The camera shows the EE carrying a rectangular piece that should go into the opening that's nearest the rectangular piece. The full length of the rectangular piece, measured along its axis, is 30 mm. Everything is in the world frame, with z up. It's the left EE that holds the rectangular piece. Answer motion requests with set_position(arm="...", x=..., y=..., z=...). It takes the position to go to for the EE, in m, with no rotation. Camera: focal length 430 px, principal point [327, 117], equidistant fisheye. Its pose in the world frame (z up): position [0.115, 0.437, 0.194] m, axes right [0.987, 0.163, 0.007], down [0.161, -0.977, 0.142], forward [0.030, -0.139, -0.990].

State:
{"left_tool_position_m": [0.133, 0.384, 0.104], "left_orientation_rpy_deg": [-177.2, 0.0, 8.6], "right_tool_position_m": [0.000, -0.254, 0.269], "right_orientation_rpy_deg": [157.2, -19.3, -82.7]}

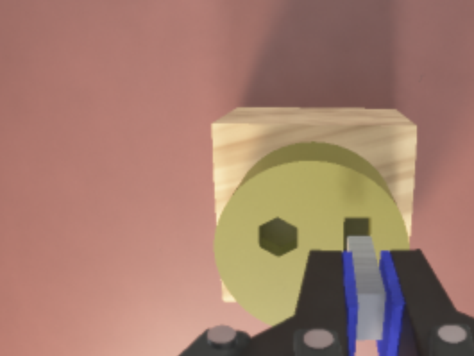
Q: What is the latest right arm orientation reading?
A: [157.2, -19.3, -82.7]
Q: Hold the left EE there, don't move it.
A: set_position(arm="left", x=0.133, y=0.384, z=0.104)
